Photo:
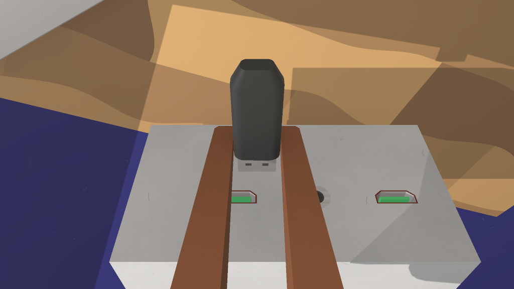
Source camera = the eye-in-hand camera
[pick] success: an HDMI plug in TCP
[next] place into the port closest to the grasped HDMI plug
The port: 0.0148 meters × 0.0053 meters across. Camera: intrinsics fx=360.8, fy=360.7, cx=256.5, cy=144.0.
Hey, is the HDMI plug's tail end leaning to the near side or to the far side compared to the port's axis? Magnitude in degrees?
0°
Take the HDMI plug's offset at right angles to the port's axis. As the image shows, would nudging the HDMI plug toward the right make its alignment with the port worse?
Yes
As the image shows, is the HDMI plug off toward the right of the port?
Yes
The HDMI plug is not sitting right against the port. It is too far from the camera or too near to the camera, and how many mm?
Too far from the camera, by 5.0 mm.
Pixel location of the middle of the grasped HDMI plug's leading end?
(256, 167)
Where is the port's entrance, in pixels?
(236, 196)
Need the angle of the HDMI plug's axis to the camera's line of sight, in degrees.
41°
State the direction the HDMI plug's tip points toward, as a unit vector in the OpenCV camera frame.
[0.00, 0.70, 0.71]
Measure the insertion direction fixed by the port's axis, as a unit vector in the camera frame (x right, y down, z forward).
[0.00, 0.70, 0.71]
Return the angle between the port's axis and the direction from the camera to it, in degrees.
37°
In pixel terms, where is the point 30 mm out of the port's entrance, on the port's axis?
(233, 142)
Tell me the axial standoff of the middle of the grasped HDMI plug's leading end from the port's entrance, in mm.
11.3 mm
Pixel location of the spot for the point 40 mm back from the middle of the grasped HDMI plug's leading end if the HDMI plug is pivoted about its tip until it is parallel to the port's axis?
(256, 79)
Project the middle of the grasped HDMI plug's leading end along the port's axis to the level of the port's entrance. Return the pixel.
(256, 186)
